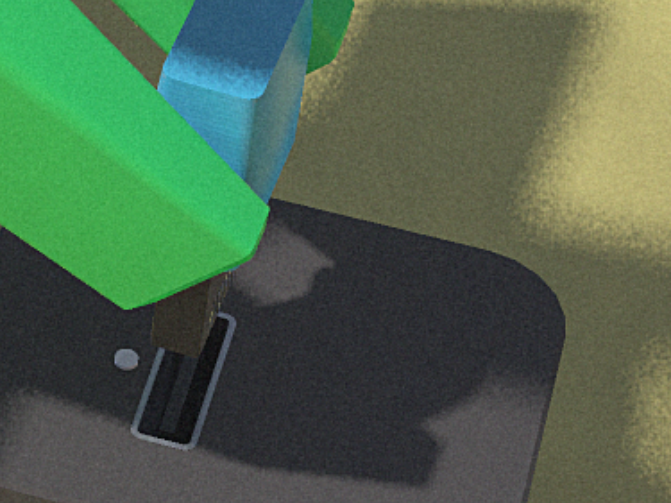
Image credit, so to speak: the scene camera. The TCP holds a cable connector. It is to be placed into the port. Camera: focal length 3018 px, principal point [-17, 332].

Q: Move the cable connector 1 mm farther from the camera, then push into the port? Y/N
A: No. Swing the cable connector's upper end 2° closer to the camera, pivoting on its leading end. Roll it 3° counterclockwise, as seen from its upper end. Then make that move, and slide it straight in.
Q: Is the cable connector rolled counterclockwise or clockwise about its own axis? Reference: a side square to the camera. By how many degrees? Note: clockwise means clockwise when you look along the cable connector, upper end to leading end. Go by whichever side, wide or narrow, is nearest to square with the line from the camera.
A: clockwise, 11°
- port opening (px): [184, 375]
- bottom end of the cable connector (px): [199, 294]
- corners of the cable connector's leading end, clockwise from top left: [201, 229], [248, 243], [197, 361], [148, 346]
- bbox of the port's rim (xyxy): [136, 307, 230, 446]
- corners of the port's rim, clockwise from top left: [179, 307], [230, 320], [188, 446], [136, 432]
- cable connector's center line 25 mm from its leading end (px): [233, 60]
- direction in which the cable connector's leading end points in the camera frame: [-0.05, 0.69, 0.73]
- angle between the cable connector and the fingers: 48°
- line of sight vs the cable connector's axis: 45°
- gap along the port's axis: 12 mm
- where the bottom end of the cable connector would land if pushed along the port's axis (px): [186, 387]
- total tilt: 2°
